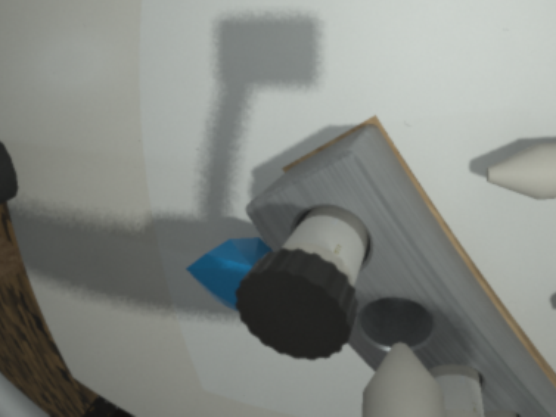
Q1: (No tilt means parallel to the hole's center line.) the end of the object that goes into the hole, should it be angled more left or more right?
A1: right
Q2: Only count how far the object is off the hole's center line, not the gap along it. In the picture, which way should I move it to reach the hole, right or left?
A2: left
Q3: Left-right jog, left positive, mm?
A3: 2 mm
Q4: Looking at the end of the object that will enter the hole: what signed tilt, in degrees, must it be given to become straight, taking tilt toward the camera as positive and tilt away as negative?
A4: -3°
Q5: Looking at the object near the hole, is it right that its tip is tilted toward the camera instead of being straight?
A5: Yes
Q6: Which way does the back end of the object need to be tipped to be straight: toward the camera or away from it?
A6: The back end needs to be tipped toward the camera.
